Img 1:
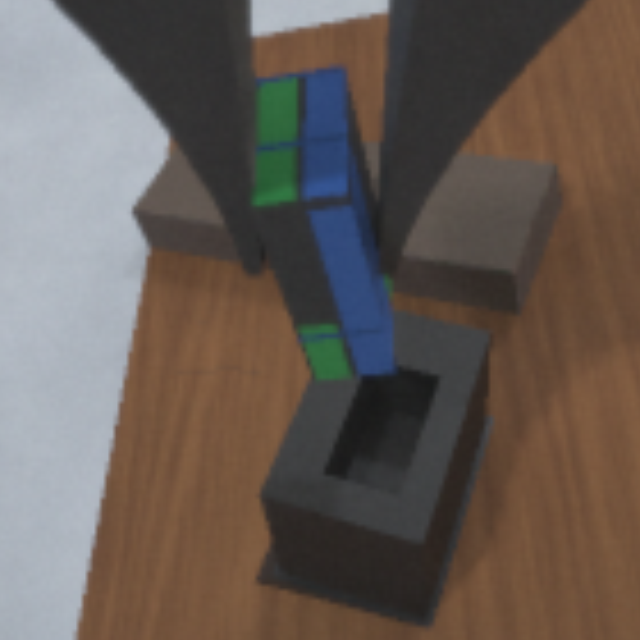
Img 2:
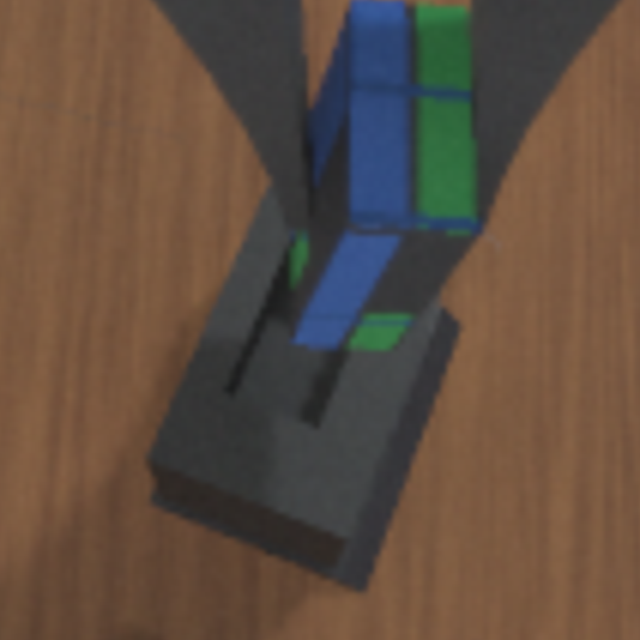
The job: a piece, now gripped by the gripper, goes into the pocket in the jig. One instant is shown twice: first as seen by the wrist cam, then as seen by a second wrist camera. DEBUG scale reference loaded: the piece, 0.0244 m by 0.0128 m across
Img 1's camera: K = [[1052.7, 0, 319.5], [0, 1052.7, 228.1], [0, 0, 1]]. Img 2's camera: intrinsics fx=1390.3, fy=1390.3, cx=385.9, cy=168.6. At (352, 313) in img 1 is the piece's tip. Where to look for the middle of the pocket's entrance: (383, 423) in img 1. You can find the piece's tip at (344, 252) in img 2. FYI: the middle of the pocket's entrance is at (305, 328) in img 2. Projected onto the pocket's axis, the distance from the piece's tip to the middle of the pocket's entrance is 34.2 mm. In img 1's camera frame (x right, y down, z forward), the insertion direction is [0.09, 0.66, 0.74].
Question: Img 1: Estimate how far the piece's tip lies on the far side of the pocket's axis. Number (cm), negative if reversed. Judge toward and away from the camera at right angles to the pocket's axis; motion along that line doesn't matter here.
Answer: 0.02

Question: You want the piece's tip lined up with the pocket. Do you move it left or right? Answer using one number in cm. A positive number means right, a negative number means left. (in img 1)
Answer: 0.34

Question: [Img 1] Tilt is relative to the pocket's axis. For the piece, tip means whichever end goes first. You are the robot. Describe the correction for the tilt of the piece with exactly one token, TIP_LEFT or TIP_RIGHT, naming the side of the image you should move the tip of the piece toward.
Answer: TIP_LEFT

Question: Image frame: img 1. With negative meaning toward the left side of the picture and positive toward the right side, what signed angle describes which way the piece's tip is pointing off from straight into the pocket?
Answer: +6°

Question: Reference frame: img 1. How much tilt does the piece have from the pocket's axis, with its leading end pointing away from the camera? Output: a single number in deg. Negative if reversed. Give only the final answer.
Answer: 0

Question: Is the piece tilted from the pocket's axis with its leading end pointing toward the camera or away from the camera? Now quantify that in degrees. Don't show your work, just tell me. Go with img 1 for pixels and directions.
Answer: 0 degrees

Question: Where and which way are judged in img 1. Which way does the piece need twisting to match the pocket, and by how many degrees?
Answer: Clockwise, 21°

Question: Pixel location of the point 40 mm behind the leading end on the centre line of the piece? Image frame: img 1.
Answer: (300, 137)

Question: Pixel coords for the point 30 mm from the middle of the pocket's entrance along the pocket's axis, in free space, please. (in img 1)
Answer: (375, 327)

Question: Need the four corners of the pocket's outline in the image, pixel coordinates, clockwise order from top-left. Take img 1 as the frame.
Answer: (369, 358), (441, 376), (399, 495), (322, 473)

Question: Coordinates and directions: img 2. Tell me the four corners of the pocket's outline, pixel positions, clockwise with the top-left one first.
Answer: (292, 232), (383, 267), (318, 429), (224, 391)

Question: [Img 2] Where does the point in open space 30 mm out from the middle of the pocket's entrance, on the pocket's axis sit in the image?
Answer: (314, 262)

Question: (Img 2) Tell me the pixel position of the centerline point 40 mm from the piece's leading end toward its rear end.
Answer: (412, 116)

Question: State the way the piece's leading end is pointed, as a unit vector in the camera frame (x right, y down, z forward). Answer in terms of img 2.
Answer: [-0.20, 0.39, 0.90]

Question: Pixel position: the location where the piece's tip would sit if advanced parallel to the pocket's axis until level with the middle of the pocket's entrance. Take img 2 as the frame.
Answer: (328, 328)

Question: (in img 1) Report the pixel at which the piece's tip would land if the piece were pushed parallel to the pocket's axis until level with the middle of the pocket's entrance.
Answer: (365, 424)
